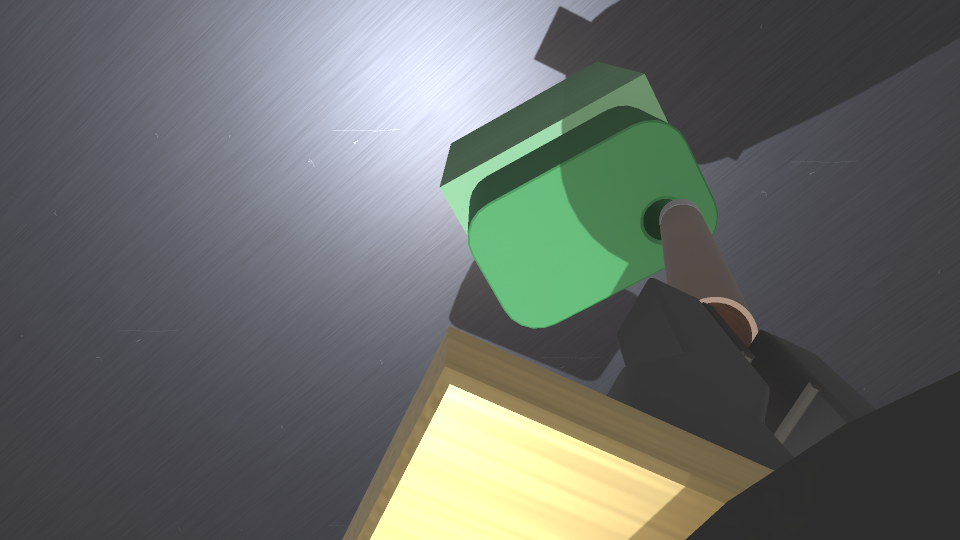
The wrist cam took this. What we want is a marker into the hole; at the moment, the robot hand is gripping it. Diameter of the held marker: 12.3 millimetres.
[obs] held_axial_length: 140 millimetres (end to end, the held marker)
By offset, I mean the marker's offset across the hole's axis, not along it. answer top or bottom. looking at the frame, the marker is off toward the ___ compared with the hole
top
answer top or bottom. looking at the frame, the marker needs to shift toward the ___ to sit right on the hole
bottom
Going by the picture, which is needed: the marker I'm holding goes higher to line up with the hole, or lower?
lower
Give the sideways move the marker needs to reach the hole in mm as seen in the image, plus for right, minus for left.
-3.7 mm
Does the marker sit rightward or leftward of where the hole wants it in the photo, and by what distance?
Rightward, 3.7 mm
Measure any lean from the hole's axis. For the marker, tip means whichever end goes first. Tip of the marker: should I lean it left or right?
Left.
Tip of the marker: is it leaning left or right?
Right.
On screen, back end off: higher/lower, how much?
Higher, 5°
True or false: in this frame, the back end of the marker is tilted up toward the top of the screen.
True
